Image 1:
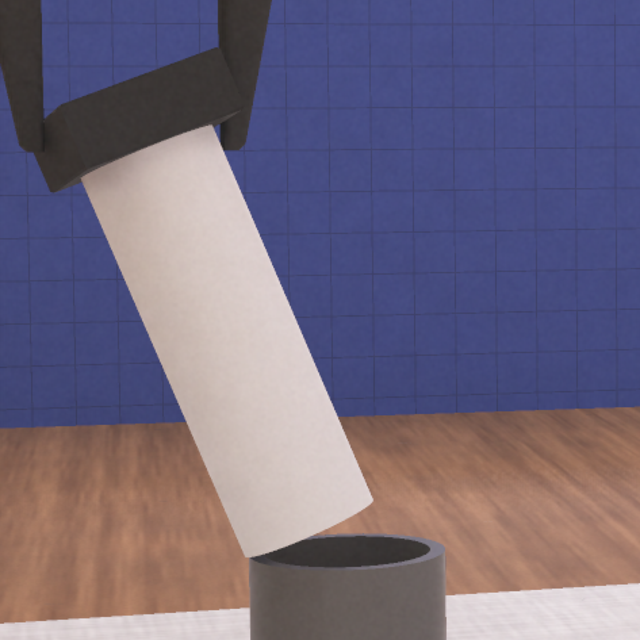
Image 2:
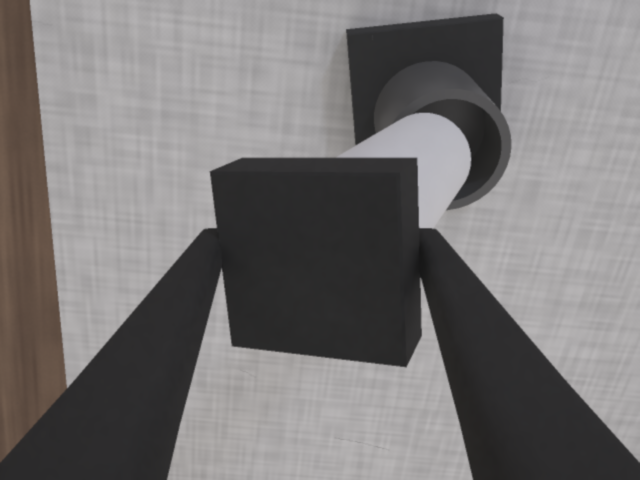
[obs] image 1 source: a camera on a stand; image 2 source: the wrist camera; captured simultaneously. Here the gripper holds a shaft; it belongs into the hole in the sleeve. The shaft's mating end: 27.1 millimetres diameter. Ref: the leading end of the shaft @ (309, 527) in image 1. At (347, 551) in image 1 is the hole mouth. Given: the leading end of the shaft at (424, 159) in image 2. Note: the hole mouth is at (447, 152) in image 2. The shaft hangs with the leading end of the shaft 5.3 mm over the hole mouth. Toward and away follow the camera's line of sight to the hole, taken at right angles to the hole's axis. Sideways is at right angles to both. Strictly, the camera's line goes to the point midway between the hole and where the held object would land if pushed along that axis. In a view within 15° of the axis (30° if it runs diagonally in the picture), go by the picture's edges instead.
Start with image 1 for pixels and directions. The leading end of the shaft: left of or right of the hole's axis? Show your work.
Tip at (309, 527), hole at (347, 551)
Gap along the axis ≈ 5.3 mm
Pushed straight in, it lands at (309, 554)
Its miss has a component of 38.0 px left
Scale that way ≈ 5.12 px/mm
Offset = 38.0 / 5.12 = 7.4 mm
Answer: left

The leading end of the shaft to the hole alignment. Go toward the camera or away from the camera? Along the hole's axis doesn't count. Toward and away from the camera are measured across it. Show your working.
Image 1: tip at (309, 527), hole at (347, 551)
Image 2: tip at (424, 159), hole at (447, 152)
Let g be the gap along the axis, d the offset away from image 1's camera, and s the offset to the right in image 1
s ≈ -7.4 mm
In image 1 it looks 4.8 mm out along the axis: 0.98 g + 0.19 d = 4.8
In image 2 it looks -1.4 mm out along the axis: 0.38 g - 0.66 d + 0.65 s = -1.4
Solving: g = 5.3 mm, d = -2.1 mm
Answer: away
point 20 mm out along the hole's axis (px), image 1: (346, 450)
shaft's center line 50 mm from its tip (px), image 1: (208, 293)
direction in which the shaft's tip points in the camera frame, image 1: [0.38, 0.92, 0.07]
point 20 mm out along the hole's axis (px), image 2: (460, 177)
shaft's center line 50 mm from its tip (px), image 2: (377, 203)
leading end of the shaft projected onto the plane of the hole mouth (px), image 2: (421, 153)

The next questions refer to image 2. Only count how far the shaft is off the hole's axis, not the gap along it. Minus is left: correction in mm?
6.9 mm

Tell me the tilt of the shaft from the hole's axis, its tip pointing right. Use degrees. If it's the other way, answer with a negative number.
15

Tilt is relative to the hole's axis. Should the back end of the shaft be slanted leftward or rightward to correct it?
It should be slanted rightward.
